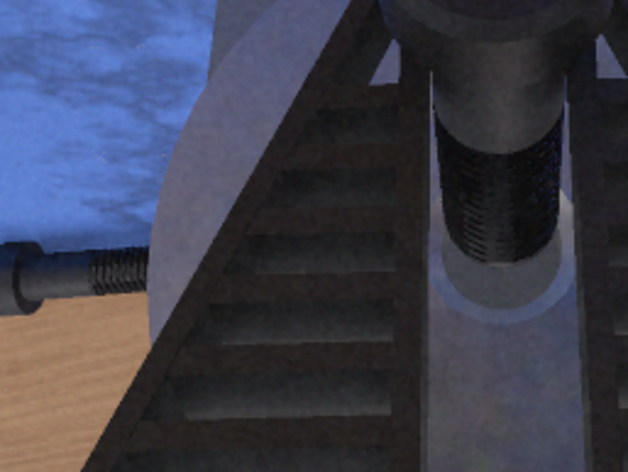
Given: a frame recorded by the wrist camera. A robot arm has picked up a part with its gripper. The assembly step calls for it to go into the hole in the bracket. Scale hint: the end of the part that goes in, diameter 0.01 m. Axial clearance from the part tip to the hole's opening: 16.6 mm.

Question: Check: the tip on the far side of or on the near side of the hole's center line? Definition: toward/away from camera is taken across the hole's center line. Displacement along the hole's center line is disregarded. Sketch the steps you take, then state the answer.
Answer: Tip at (501, 213), hole at (501, 242)
Gap along the axis ≈ 16.6 mm
Pushed straight in, it lands at (503, 276)
Its miss has a component of 34.2 px to the near side
Scale that way ≈ 10.65 px/mm
Offset = 34.2 / 10.65 = 3.2 mm
Answer: near side
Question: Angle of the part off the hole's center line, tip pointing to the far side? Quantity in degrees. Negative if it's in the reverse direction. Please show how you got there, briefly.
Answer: If it were straight, the part would be seen about 20° from end-on
It's seen about 22° from end-on
Its back end leans 22 - 20 = 2° to the far side, so its tip points to the near side
Answer: -2
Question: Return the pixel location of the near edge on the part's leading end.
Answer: (503, 269)
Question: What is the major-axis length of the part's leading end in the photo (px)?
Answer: 113 px
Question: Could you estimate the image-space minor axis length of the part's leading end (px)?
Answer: 109 px
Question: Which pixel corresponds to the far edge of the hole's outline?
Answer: (500, 183)
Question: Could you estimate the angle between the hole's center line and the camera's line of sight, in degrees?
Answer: 19°
